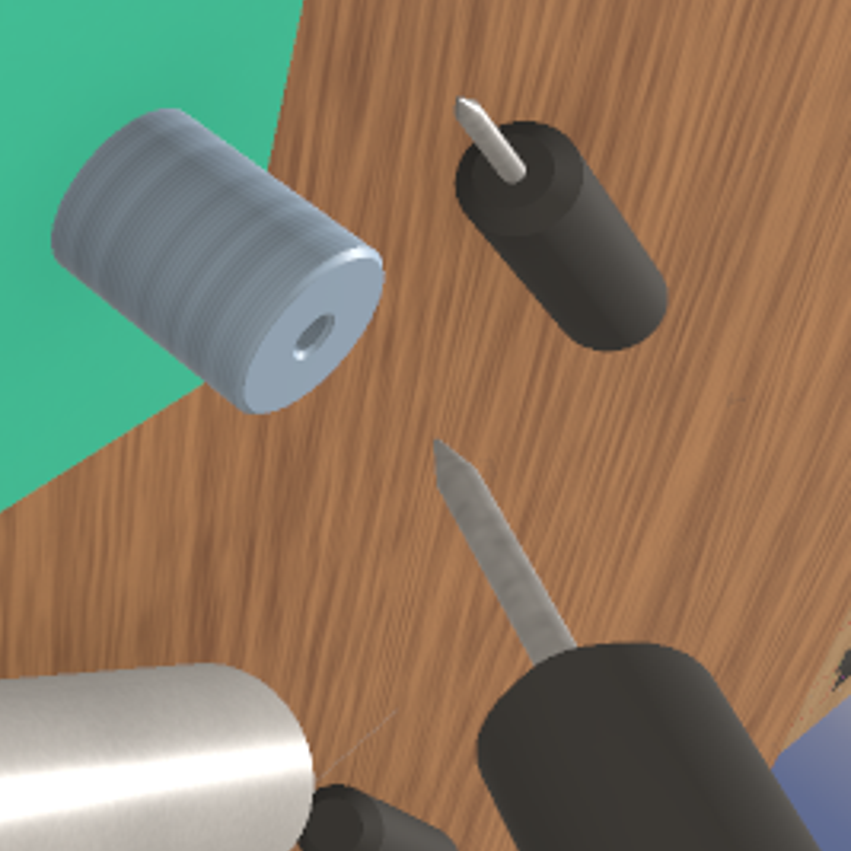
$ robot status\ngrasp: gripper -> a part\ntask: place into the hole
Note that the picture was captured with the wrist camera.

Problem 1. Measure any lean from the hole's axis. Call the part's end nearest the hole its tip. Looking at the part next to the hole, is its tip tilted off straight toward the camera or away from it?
Its tip is tilted off away from the camera.

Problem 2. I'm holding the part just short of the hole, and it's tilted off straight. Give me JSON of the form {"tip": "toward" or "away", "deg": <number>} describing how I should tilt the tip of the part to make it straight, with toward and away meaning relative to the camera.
{"tip": "toward", "deg": 30}

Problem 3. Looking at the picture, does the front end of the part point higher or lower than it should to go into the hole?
higher

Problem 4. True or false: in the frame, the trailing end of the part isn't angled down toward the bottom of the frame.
False
